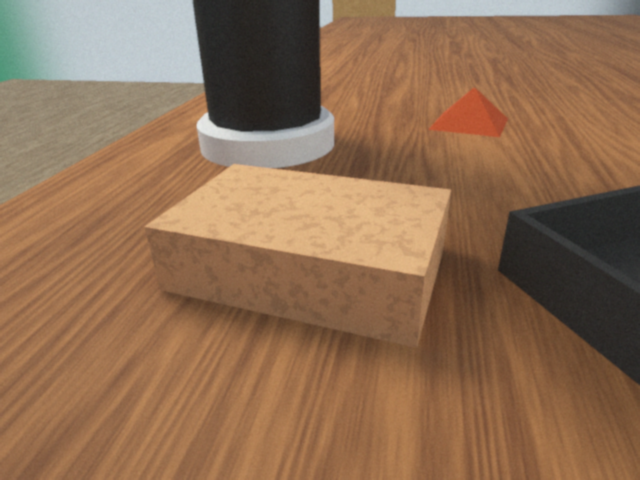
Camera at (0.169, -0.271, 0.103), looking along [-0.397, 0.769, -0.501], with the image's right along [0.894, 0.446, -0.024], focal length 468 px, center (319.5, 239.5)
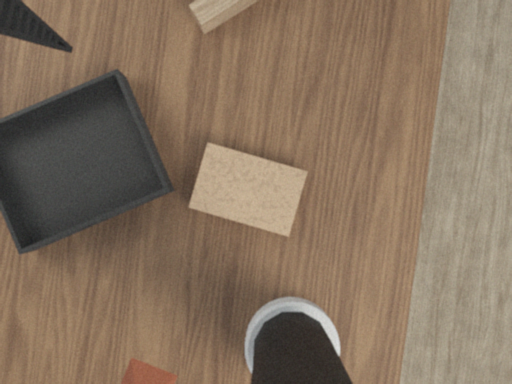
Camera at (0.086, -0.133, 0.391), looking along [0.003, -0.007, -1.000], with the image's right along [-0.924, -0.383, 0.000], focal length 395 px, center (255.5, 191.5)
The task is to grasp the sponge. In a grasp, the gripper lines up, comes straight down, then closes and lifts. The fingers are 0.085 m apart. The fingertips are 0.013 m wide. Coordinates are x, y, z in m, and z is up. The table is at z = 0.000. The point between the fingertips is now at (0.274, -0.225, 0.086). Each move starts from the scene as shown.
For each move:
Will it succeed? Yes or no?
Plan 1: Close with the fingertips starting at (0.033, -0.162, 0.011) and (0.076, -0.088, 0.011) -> No
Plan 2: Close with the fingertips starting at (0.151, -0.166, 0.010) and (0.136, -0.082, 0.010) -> Yes
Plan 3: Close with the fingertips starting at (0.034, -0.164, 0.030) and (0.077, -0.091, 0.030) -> No
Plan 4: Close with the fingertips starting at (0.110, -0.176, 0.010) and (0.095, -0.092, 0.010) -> Yes
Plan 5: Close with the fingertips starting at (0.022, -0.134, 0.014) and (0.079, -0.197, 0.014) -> No
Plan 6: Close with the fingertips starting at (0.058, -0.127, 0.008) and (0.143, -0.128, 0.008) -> No
